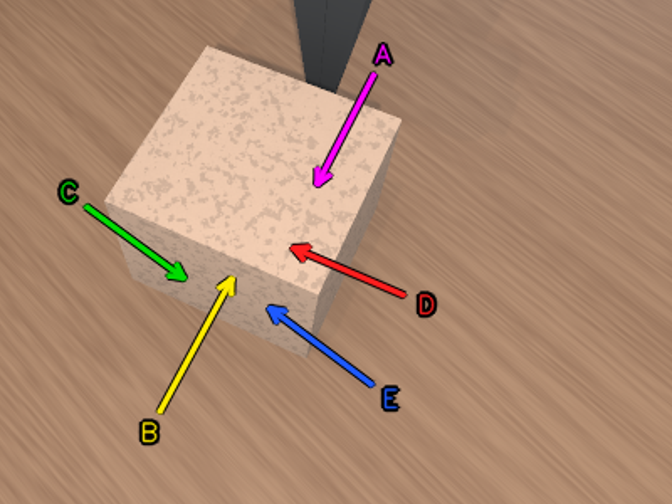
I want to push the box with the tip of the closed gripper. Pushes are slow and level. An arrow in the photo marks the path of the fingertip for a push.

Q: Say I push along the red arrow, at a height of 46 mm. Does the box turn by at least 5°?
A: Yes
